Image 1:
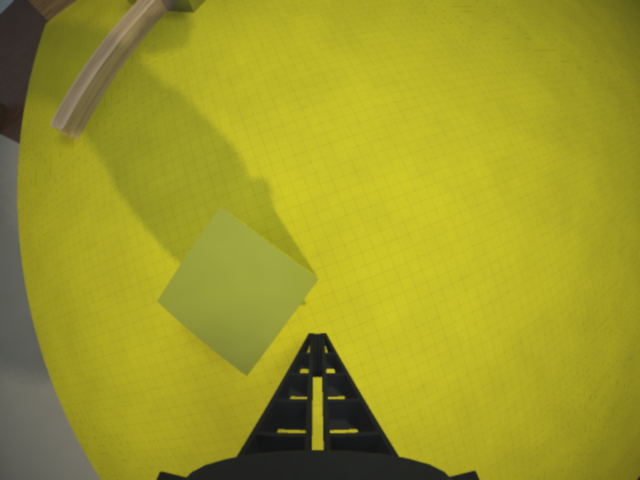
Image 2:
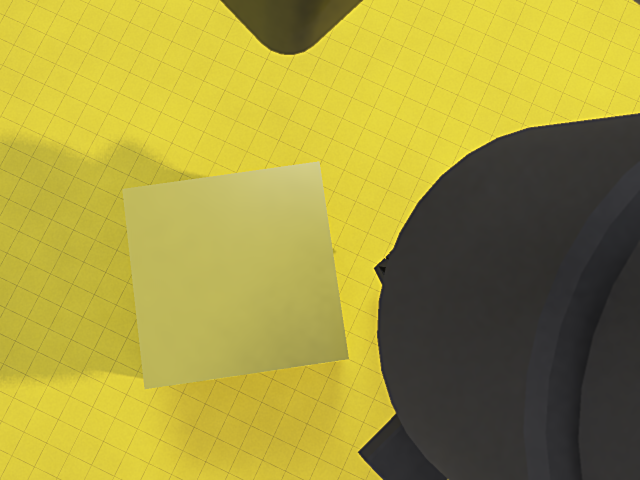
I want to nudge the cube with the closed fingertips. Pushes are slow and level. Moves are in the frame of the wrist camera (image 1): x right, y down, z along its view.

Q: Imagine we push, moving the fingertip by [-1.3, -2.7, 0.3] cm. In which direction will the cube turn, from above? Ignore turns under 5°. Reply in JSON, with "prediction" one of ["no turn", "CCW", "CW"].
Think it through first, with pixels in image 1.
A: The push goes from [317, 336] to [293, 287].
In image 1, it goes mostly up.
The center of mass is at [246, 289].
The push's line passes right of the center of mass.
Pushing up, right of the center of mass, turns it counterclockwise.
Answer: {"prediction": "CCW"}
